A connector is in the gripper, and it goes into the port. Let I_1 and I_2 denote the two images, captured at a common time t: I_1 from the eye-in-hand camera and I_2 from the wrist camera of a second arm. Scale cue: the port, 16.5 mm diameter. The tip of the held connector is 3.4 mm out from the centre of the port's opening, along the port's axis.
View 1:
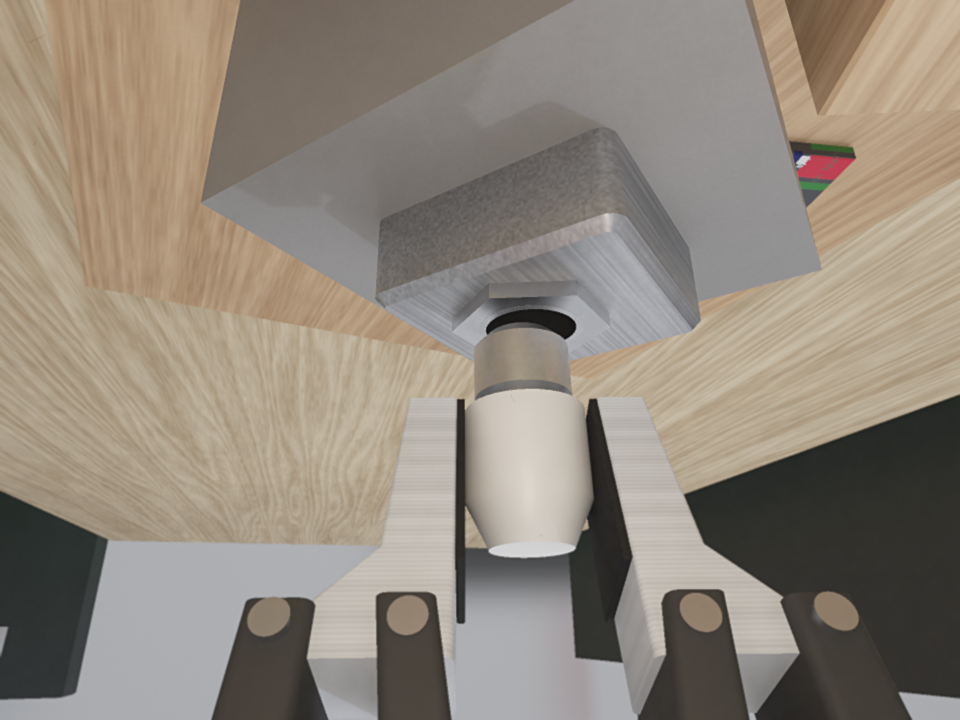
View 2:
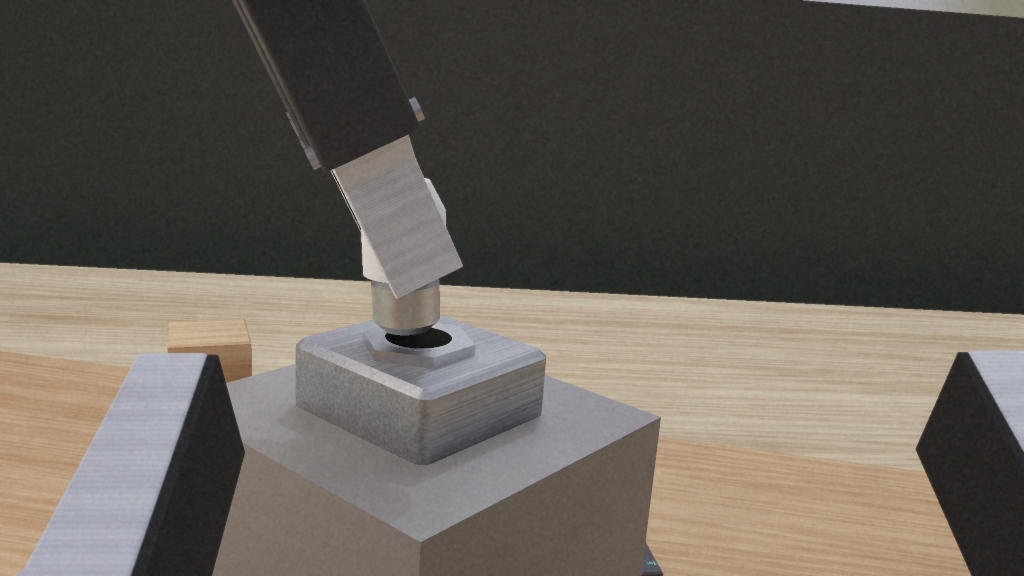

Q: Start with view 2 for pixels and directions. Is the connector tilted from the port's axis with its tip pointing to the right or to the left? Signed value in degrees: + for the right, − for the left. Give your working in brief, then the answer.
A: Tip at (406, 327)
10 mm back along its center line: (405, 288)
If it were straight, that would be at (408, 287)
The difference has a component of 2.8 px to the left
At about 4.21 px/mm, that's 2.8 / 4.21 = 0.7 mm
Its tail end leans asin(0.7 / 10) = 4° that way, so its tip points to the right
=> 4

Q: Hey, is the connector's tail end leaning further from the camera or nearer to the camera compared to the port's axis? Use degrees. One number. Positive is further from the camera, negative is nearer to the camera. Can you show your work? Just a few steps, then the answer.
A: If it were straight, the connector would be seen about 71° from end-on
It's seen about 71° from end-on
Its tail end leans 71 - 71 = 0°
=> 0

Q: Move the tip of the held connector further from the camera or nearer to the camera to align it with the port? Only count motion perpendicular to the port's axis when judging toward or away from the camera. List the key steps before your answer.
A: View 2: tip at (406, 327), port at (418, 337)
View 1: tip at (519, 338), port at (530, 329)
Let g be the gap along the axis, d the offset away from view 2's camera, and s the offset to the right in view 2
s ≈ -3.0 mm
In view 2 it looks 2.2 mm out along the axis: 0.94 g + 0.33 d = 2.2
In view 1 it looks -2.0 mm across the axis (right is positive): 0.95 d - 0.3 s = -2.0
Solving: g = 3.4 mm, d = -3.1 mm
=> further
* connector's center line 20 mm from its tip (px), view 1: (526, 448)
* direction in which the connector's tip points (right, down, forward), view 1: [-0.02, -0.89, 0.45]
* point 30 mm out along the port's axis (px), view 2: (424, 218)
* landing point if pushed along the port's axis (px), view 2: (406, 340)
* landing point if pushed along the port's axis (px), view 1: (519, 320)

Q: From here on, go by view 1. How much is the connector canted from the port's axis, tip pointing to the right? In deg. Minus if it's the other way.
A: -1

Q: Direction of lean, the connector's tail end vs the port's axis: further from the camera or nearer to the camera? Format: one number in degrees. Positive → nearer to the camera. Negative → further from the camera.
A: 4
